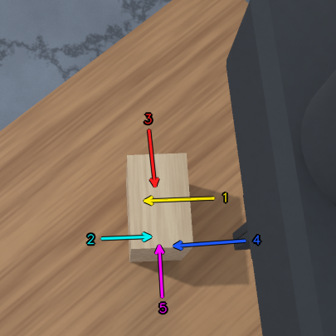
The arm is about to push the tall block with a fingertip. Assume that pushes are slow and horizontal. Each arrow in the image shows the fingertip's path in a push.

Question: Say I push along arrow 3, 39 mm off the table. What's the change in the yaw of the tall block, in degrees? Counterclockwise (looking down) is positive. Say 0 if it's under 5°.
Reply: 0
